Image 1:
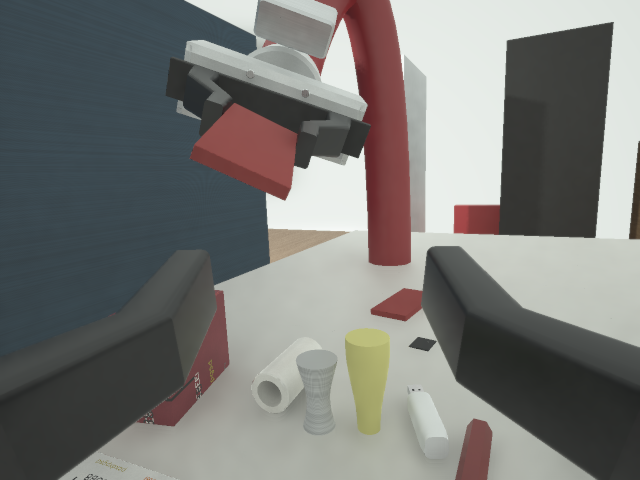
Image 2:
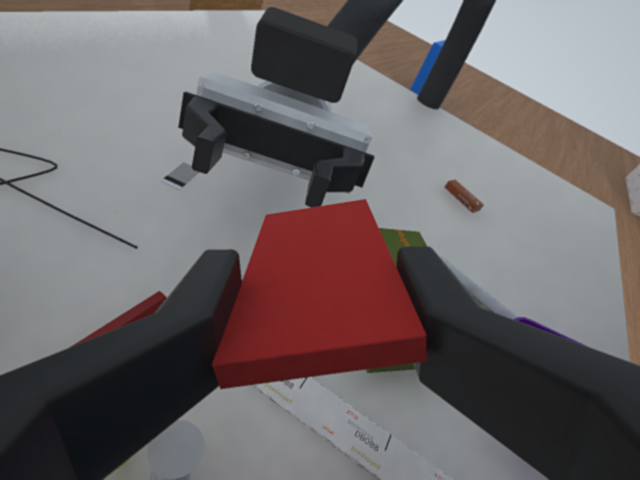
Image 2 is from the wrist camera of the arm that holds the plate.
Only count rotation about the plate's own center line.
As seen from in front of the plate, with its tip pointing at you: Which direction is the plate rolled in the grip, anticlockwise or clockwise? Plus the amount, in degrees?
Clockwise, 8.4°

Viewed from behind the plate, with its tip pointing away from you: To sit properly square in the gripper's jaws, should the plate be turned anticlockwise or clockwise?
Clockwise

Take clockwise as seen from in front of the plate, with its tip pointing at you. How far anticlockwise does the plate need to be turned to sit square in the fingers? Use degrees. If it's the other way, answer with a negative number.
8.4

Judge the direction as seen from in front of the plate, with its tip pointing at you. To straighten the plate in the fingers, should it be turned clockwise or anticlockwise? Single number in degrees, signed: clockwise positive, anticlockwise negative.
-8.4
